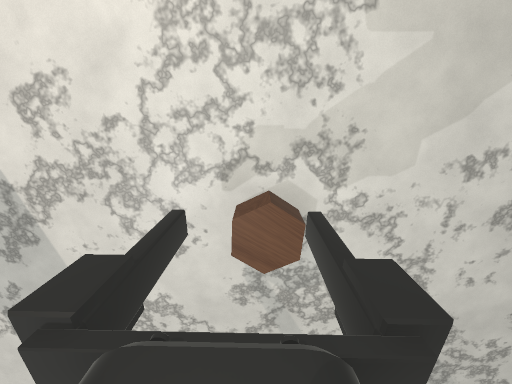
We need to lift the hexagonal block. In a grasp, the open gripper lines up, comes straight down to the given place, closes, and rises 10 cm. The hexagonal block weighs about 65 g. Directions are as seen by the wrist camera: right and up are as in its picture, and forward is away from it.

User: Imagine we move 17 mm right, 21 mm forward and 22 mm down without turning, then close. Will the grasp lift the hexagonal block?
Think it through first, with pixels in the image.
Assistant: Open fingertips: [216, 244] and [320, 246]
Their height above the table: 40 mm
Way in: clear.
Between the pads: nothing. They close 8 mm short of it.
Answer: No.
